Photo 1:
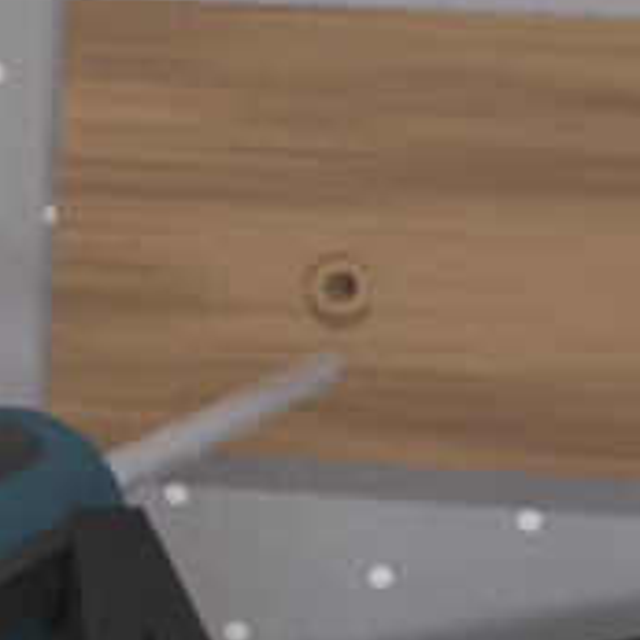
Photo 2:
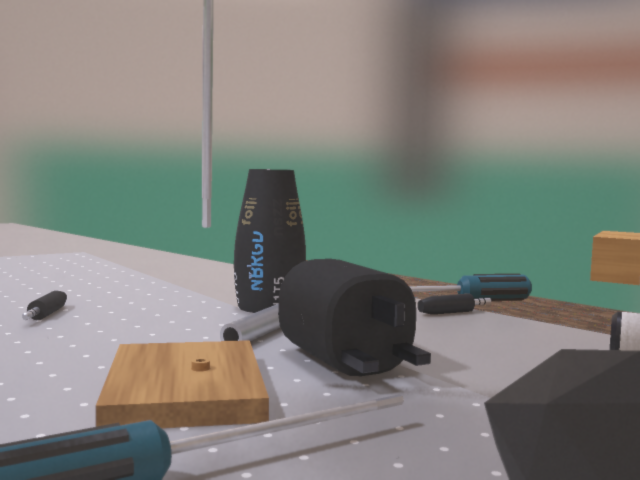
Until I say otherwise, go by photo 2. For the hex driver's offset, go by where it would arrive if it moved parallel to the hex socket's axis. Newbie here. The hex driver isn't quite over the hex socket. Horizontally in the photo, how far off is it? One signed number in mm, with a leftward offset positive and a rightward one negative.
-1.7 mm
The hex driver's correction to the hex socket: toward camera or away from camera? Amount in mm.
Away from camera, 1.7 mm.
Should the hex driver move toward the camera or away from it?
away
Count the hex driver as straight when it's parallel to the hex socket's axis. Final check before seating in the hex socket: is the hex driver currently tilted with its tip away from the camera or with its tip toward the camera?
It is tilted with its tip 15° away from the camera.
